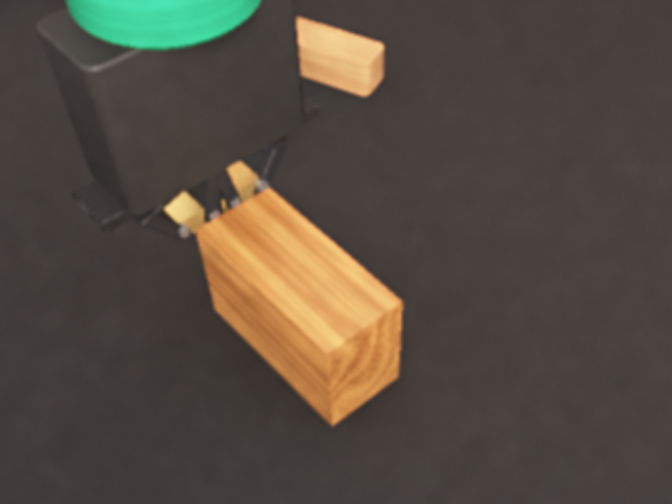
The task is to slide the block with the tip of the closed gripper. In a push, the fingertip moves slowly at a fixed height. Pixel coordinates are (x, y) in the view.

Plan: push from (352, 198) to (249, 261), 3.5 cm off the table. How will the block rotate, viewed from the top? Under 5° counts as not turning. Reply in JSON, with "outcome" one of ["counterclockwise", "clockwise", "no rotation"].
{"outcome": "counterclockwise"}
